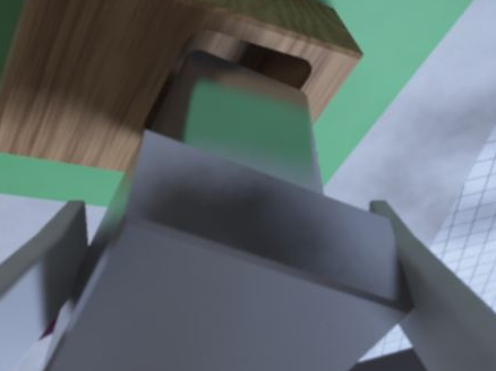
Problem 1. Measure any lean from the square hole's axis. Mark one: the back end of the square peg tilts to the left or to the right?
left

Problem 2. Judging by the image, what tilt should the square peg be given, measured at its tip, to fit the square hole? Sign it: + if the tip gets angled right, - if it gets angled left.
-11°

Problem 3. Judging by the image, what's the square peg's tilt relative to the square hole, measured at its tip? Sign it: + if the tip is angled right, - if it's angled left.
11°

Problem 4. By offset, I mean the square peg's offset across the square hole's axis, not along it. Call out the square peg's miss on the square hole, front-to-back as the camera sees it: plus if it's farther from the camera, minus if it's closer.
+3 mm

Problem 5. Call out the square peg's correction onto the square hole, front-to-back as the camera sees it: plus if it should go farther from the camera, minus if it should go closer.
-3 mm

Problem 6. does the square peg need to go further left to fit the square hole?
no

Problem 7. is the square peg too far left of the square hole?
yes

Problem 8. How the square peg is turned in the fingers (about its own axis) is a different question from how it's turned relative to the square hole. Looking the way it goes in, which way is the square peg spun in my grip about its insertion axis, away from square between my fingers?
Clockwise

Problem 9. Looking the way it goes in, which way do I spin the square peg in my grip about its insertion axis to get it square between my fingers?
Counterclockwise

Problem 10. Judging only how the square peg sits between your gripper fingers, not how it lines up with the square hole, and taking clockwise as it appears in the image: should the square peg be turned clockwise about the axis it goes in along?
No

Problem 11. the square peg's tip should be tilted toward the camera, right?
yes
